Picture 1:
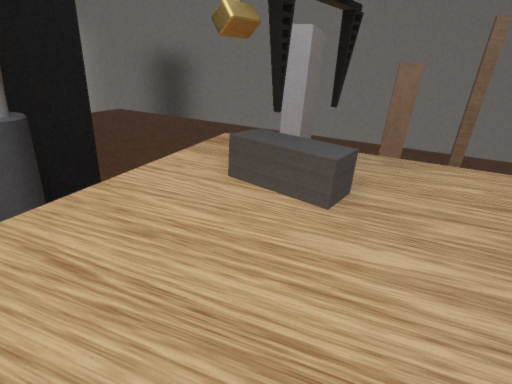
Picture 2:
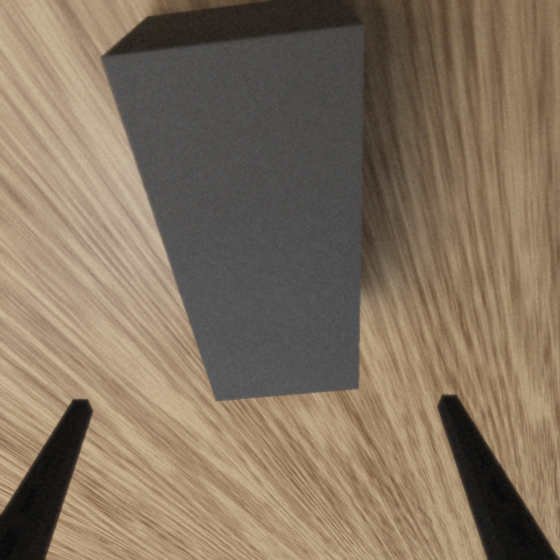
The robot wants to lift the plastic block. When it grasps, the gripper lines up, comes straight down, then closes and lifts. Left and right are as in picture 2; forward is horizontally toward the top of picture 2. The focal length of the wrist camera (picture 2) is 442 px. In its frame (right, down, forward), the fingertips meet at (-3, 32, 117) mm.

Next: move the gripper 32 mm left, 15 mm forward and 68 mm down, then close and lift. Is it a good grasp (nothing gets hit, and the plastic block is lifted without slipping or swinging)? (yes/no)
no

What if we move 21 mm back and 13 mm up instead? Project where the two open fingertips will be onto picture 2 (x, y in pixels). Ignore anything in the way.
(97, 490) and (436, 483)

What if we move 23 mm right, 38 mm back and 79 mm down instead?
(217, 303) and (418, 302)

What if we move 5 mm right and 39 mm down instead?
(141, 302) and (418, 300)

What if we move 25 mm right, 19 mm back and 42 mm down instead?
(210, 333) and (460, 331)

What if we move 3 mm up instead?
(87, 414) and (442, 410)

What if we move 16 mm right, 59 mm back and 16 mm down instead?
(190, 460) and (432, 456)

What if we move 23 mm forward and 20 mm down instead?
(90, 288) and (435, 287)
